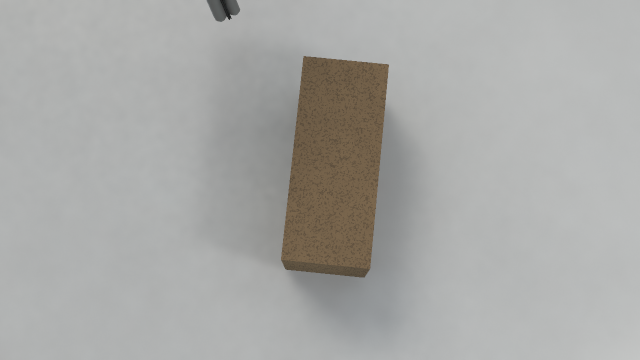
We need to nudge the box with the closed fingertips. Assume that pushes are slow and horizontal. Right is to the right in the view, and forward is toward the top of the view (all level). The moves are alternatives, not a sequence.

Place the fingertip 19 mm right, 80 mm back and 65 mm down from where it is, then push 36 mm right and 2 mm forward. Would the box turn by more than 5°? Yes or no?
No

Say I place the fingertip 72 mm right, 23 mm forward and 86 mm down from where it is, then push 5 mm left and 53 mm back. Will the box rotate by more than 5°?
No

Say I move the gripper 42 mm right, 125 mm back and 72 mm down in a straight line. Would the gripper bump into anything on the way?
Yes

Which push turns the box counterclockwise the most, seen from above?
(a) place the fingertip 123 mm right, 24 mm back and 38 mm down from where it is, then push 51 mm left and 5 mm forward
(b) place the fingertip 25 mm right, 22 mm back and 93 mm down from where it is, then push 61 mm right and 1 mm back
(a)
